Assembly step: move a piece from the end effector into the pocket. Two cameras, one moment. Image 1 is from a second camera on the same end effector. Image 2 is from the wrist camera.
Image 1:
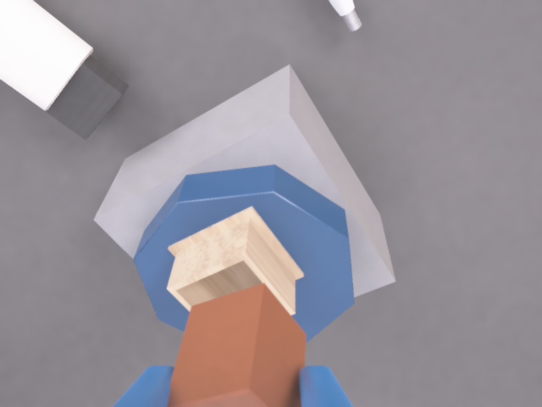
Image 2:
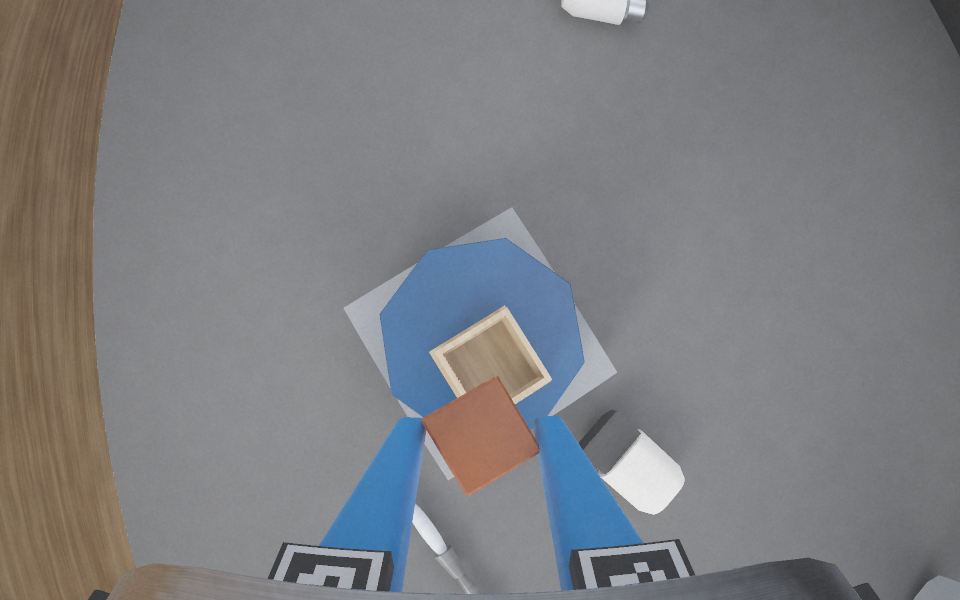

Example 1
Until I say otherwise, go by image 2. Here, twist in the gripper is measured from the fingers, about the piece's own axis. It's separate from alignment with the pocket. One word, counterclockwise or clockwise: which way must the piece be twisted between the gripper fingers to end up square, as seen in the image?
clockwise

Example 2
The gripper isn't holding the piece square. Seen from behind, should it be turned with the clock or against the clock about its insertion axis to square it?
It should be turned with the clock.

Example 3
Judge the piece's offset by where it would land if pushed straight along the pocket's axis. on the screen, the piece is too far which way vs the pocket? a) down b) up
a

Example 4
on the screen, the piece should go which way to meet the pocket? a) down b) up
b

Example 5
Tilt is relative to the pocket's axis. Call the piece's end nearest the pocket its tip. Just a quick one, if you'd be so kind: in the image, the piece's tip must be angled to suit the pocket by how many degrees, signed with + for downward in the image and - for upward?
-4°

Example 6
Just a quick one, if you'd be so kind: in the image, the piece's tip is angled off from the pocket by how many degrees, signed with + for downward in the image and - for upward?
+4°

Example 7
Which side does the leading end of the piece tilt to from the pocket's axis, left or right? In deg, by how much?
Left, 4°

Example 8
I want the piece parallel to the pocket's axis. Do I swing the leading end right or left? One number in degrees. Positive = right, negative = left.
4

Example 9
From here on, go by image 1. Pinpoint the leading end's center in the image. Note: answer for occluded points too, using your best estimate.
(249, 318)

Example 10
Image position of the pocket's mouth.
(231, 301)

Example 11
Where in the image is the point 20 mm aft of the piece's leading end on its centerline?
(236, 400)

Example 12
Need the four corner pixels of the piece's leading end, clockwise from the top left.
(195, 304), (263, 283), (303, 331), (237, 348)

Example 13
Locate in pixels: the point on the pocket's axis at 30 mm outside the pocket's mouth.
(219, 396)

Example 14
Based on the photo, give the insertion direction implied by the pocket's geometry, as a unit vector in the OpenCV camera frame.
[0.03, -0.58, 0.81]

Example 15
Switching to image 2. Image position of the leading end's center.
(472, 430)

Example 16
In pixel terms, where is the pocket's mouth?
(493, 366)

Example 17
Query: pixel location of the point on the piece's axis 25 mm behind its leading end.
(482, 436)

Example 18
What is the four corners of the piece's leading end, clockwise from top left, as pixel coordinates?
(425, 418), (484, 384), (519, 442), (460, 477)

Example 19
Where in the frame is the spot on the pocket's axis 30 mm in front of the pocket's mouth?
(501, 364)

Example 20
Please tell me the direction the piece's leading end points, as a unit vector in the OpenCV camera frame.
[-0.10, 0.21, 0.97]

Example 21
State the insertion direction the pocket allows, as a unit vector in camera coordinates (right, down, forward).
[-0.03, 0.14, 0.99]

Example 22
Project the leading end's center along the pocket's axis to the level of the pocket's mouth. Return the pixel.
(471, 422)

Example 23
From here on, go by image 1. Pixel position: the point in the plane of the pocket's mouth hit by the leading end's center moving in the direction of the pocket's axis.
(255, 255)
